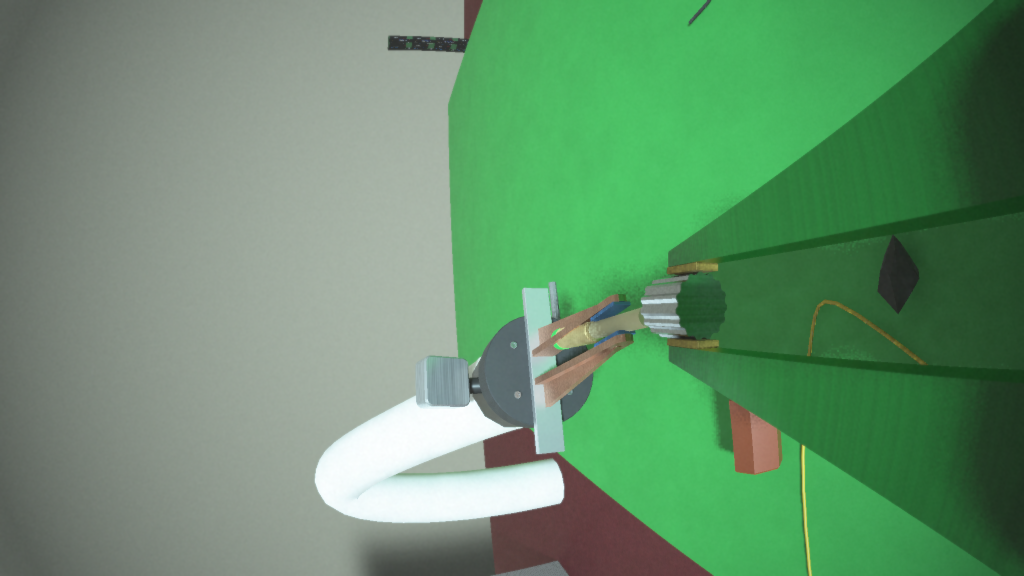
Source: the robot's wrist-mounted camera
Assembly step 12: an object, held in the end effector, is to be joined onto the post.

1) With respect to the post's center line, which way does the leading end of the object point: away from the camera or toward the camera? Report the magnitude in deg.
5° away
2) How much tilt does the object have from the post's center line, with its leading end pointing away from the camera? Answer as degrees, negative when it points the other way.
5
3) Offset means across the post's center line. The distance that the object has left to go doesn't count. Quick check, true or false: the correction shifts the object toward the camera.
False
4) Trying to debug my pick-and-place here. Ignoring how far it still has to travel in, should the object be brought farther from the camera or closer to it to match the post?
Farther
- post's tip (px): (647, 316)
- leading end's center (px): (665, 306)
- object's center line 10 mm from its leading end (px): (683, 306)
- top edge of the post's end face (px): (644, 306)
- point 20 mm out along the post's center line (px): (677, 308)
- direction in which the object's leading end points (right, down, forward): [-0.20, 0.05, 0.98]
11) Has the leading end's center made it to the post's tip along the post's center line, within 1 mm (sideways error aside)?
no
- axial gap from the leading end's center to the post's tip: 26.1 mm
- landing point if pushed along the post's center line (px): (625, 318)
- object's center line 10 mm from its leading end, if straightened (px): (684, 301)
